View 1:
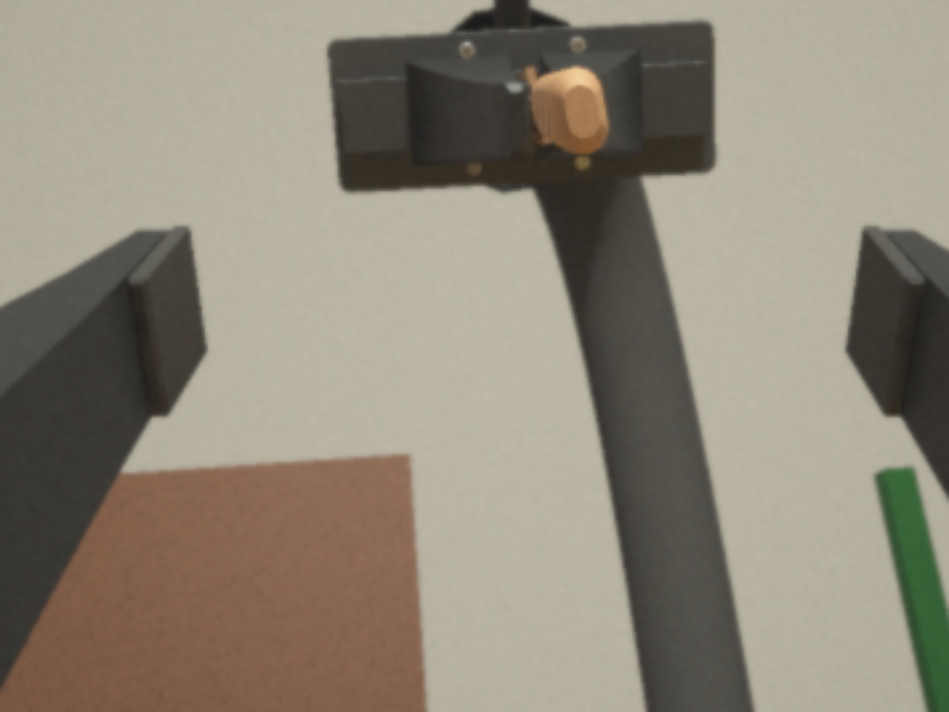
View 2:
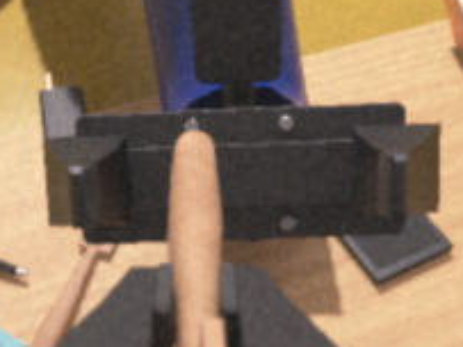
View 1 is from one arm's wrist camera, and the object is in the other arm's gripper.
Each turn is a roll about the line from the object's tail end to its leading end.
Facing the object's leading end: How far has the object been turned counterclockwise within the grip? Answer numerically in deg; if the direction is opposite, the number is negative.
9.0

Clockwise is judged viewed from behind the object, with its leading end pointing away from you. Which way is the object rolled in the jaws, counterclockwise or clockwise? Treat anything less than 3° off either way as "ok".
Clockwise

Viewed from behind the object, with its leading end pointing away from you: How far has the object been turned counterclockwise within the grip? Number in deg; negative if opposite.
-9.0
